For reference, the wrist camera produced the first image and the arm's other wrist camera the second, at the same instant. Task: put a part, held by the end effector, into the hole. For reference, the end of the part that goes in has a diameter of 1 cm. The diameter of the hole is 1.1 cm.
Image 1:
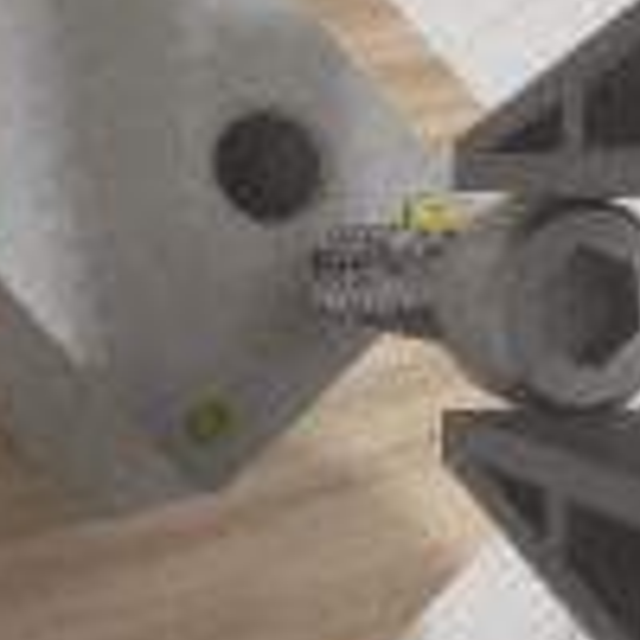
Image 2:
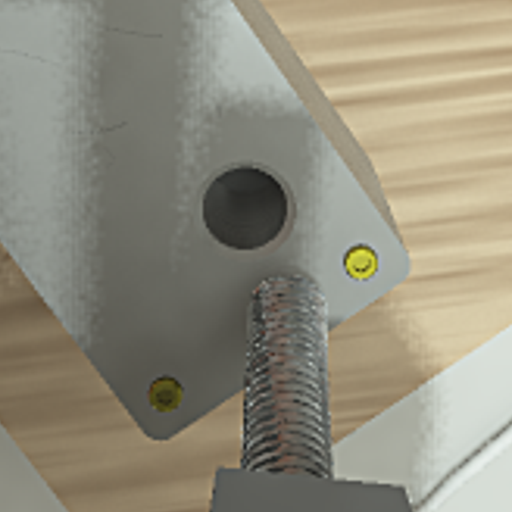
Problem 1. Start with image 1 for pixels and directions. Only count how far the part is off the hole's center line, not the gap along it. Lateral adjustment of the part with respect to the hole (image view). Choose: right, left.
Left
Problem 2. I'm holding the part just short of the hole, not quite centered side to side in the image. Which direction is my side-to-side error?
Rightward.
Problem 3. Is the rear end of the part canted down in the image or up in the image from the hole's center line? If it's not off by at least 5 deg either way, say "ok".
Down
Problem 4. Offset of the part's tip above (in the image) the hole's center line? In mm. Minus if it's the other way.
-10.6
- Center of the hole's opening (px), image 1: [271, 163]
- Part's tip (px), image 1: [351, 271]
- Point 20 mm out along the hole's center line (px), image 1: [342, 102]
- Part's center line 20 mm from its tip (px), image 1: [433, 284]
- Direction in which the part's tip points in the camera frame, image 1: [-0.33, 0.03, 0.94]
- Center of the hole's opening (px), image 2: [245, 211]
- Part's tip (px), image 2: [287, 305]
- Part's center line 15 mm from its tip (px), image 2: [287, 384]
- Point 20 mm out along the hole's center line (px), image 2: [245, 266]
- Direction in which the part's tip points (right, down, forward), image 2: [-0.01, -0.35, 0.94]
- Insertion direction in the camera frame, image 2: [-0.05, -0.11, 0.99]
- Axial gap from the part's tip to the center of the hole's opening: 2.1 mm
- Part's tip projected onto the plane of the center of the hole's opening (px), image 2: [286, 299]
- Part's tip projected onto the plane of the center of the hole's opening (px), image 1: [343, 276]
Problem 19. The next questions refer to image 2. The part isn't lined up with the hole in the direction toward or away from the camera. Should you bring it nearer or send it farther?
Nearer
